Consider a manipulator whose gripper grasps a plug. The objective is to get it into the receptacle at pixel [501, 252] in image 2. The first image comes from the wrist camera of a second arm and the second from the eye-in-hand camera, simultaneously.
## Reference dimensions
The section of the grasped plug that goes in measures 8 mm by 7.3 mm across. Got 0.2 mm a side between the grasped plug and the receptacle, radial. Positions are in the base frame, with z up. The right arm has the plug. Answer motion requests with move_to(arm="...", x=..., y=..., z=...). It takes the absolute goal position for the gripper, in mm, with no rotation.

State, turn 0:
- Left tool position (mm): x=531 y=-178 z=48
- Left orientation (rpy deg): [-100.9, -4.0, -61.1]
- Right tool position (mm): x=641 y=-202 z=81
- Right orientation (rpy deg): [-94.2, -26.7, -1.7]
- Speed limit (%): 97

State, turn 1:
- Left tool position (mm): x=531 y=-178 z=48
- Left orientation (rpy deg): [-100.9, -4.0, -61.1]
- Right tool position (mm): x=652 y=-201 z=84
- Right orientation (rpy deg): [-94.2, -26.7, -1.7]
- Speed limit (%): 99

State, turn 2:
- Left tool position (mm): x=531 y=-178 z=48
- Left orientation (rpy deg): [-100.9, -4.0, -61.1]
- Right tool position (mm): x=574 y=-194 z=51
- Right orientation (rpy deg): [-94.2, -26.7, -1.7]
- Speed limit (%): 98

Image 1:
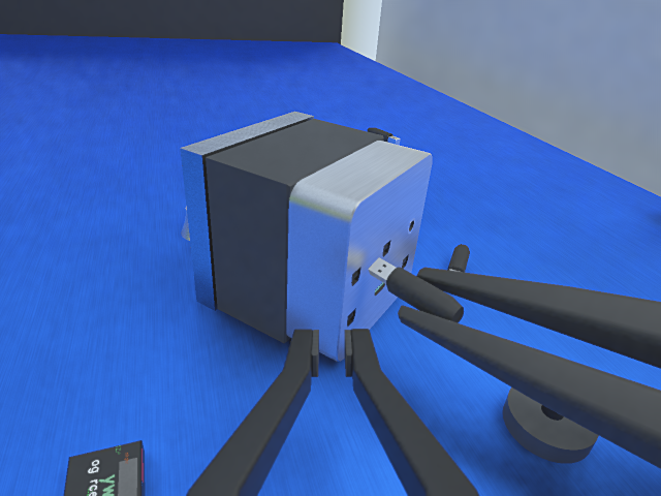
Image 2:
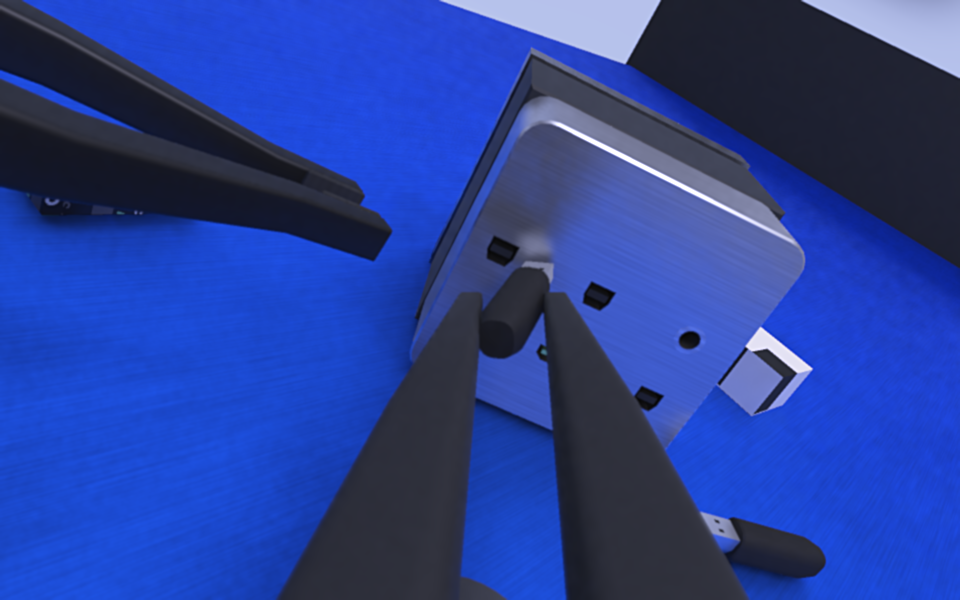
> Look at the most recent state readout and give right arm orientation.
[-94.2, -26.7, -1.7]
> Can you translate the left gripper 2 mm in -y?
move_to(arm="left", x=531, y=-180, z=48)
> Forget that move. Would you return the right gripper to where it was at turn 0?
move_to(arm="right", x=641, y=-202, z=81)
